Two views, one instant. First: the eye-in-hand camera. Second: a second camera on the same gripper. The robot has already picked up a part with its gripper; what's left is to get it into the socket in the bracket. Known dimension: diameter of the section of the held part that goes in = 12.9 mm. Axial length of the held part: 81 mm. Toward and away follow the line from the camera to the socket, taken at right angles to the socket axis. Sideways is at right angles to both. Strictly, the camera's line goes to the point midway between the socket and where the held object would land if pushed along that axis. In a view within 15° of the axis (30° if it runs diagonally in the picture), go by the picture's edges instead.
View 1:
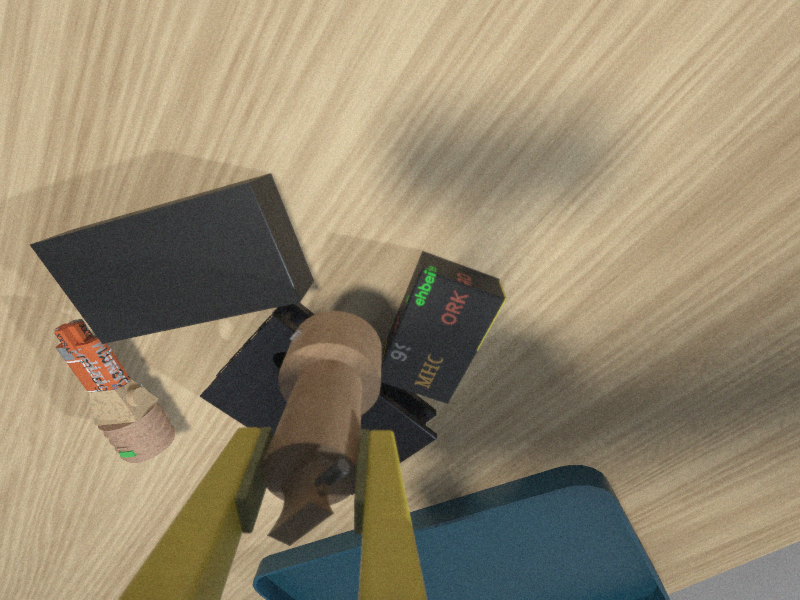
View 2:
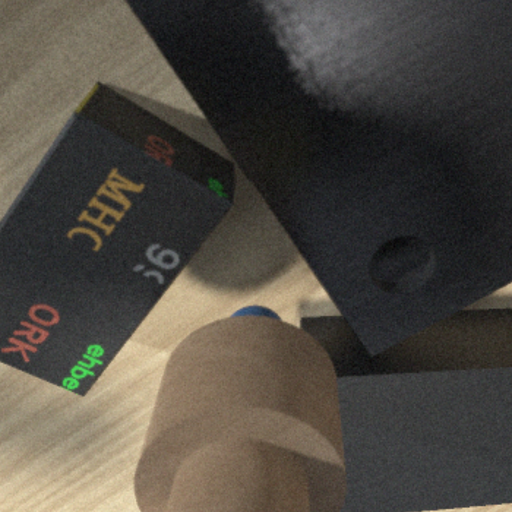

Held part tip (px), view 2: [255, 329]
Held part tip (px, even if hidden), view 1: [342, 326]
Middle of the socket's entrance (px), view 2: [402, 265]
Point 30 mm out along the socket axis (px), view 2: [454, 377]
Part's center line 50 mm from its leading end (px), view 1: [322, 419]
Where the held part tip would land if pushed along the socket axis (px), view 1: [342, 325]
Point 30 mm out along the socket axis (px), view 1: [258, 415]

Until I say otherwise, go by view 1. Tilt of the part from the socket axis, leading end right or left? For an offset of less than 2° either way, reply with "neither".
Left

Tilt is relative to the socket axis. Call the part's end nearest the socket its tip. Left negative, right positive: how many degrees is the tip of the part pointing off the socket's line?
-5°
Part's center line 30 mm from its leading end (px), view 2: [243, 457]
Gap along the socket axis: 1 mm

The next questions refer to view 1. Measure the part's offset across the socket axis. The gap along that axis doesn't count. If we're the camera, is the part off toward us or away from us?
toward us

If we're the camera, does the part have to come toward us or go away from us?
away from us
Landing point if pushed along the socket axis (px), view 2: [255, 325]

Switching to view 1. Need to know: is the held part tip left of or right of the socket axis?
Right

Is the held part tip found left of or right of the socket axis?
Right
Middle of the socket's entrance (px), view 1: [286, 365]

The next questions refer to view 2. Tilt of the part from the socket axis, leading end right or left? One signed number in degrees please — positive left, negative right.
-5

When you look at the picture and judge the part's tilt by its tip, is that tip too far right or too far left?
The tip is too far right.
